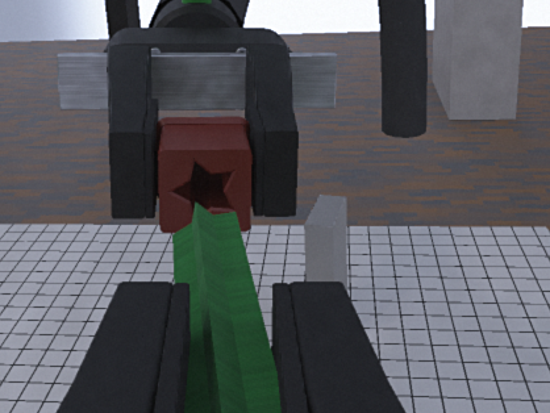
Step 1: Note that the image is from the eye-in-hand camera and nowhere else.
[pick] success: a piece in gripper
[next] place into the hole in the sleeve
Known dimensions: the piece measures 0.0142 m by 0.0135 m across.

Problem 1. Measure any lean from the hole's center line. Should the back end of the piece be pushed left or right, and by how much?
Left, 2°
